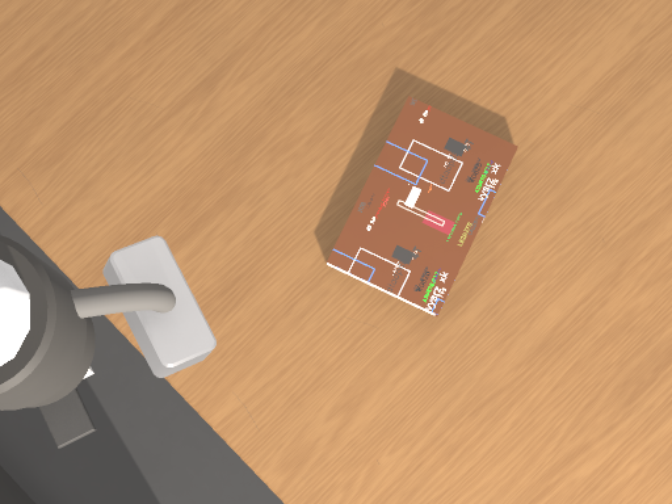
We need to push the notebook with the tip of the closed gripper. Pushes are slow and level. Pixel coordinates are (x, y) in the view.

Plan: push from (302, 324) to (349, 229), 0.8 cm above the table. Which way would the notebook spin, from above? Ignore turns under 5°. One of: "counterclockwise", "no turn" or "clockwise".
clockwise
